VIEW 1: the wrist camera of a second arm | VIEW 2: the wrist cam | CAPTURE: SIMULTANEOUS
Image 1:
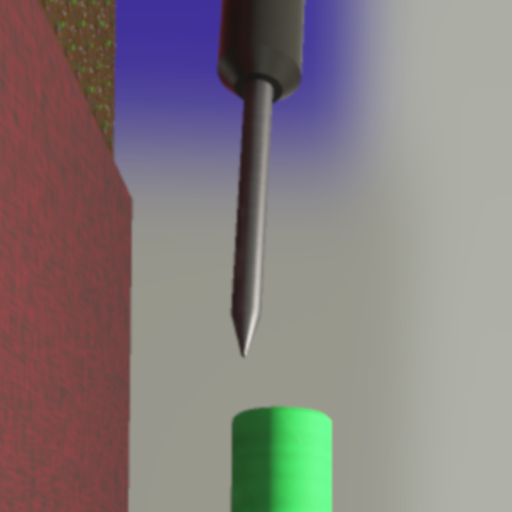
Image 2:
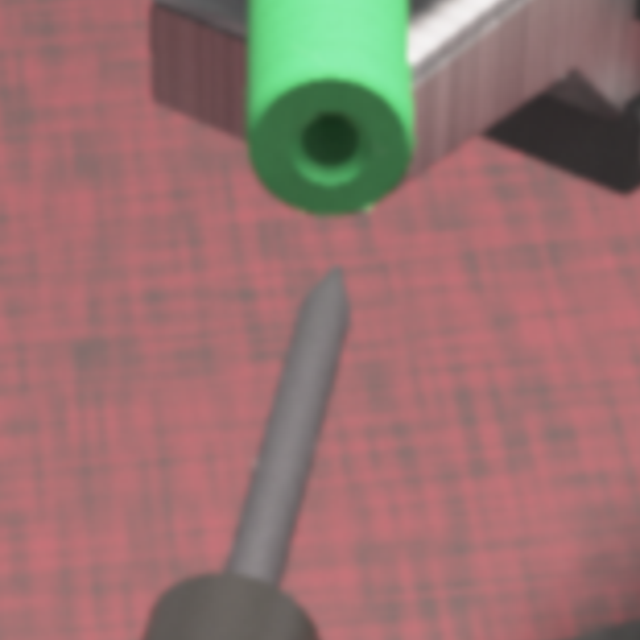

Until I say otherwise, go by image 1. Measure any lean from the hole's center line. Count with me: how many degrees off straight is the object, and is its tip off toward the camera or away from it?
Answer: 9.7 degrees, toward the camera.

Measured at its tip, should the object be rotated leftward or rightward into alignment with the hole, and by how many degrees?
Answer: Rightward, 2.1°

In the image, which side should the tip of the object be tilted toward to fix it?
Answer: Right

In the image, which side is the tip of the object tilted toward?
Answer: Left

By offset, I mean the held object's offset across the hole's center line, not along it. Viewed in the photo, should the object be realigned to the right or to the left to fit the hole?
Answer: Right

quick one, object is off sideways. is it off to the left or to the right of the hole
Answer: to the left
